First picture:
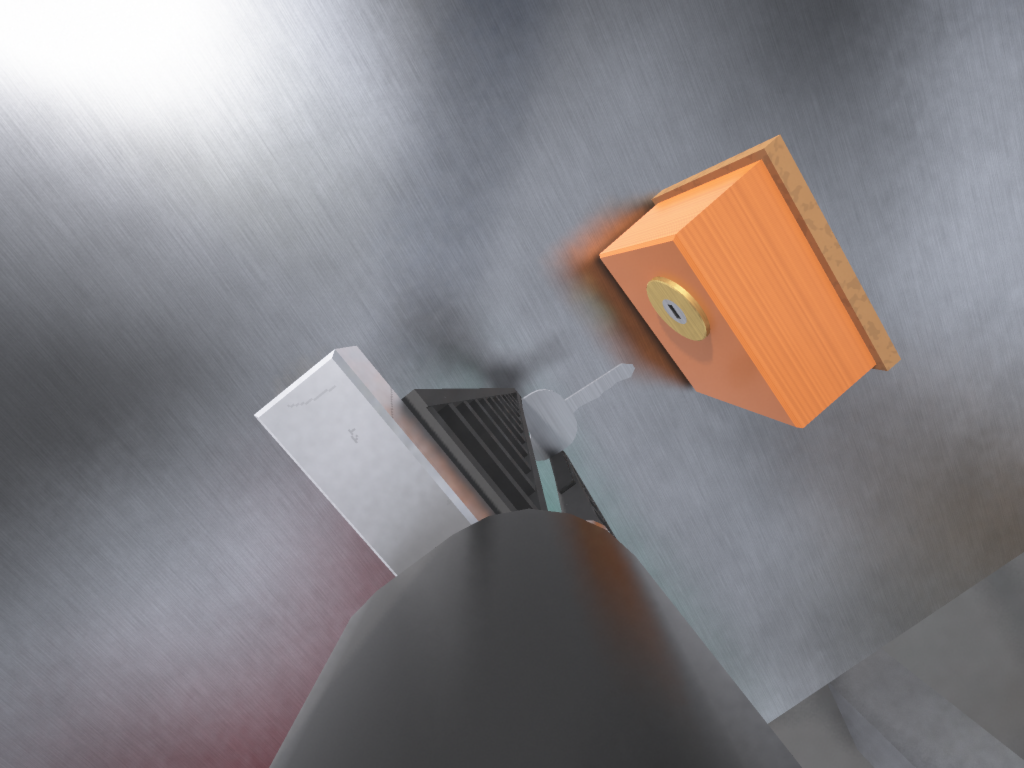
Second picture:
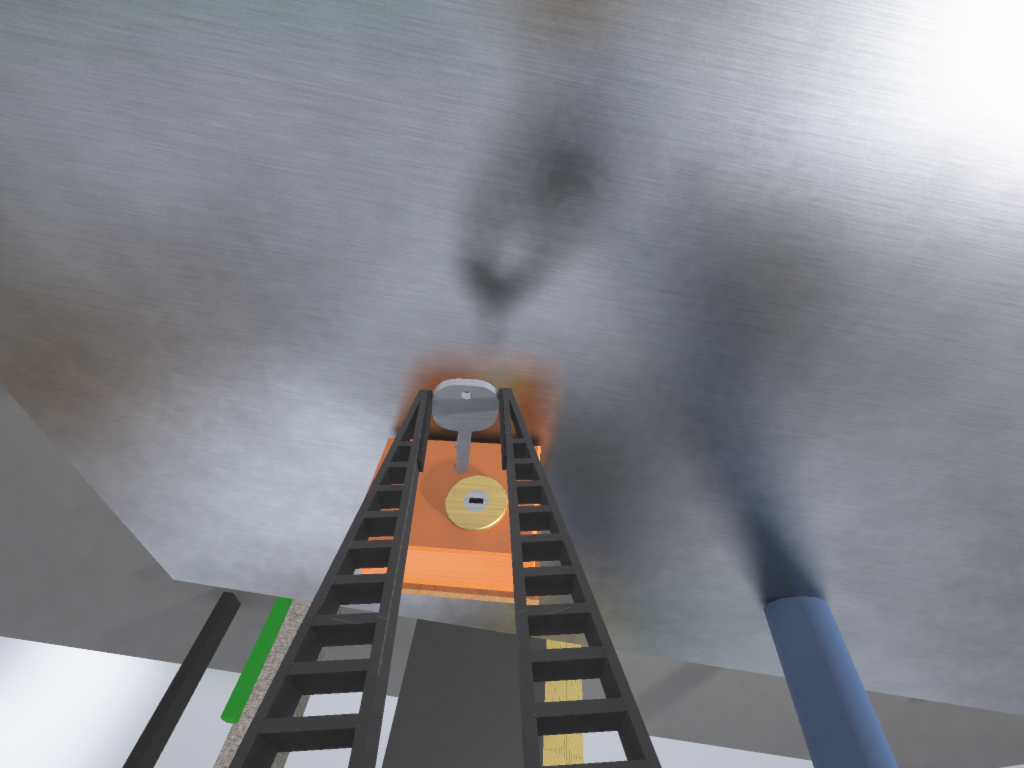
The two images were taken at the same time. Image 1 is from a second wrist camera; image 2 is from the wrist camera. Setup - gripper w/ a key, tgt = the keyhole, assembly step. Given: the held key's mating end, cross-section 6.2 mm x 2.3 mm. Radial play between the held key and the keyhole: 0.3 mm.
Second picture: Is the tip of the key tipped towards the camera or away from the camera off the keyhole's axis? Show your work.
If it were straight, the key would be seen about 38° from end-on
It's seen about 36° from end-on
Its rear end leans 38 - 36 = 2° towards the camera, so its tip points away from the camera
Answer: Away
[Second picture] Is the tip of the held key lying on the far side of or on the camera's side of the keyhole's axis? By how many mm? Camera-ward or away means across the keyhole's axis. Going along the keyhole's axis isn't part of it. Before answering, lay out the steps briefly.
The second picture: tip at (460, 471), keyhole at (476, 500)
The first picture: tip at (632, 366), keyhole at (674, 311)
Let g be the gap along the axis, d the offset away from the second picture's camera, and s the offset to the right in the second picture
s ≈ -5.0 mm
In the second picture it looks 13.1 mm out along the axis: 0.55 g + 0.83 d + 0.02 s = 13.1
In the first picture it looks 23.9 mm out along the axis: 0.93 g + 0.37 d - 0.03 s = 23.9
Solving: g = 26.1 mm, d = -1.4 mm
Answer: 1.4 mm to the camera's side
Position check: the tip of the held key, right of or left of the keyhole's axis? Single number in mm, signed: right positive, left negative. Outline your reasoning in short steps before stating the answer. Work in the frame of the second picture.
Tip at (460, 471), keyhole at (476, 500)
Gap along the axis ≈ 26.1 mm
Pushed straight in, it lands at (466, 505)
Its miss has a component of 10.6 px left
Scale that way ≈ 2.12 px/mm
Offset = 10.6 / 2.12 = 5.0 mm
Answer: -5.0
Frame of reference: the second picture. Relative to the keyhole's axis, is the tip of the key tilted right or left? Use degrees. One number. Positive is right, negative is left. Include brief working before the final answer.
Tip at (460, 471)
50 mm back along its center line: (466, 388)
If it were straight, that would be at (445, 386)
The difference has a component of 20.7 px right
At about 2.82 px/mm, that's 20.7 / 2.82 = 7.3 mm
Its rear end leans asin(7.3 / 50) = 8° that way, so its tip points left
Answer: -8
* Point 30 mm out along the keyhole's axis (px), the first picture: (615, 363)
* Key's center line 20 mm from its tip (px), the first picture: (588, 394)
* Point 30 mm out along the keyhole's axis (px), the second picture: (470, 461)
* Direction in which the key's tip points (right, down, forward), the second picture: [-0.13, 0.73, 0.67]
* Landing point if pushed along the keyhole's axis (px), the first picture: (684, 320)
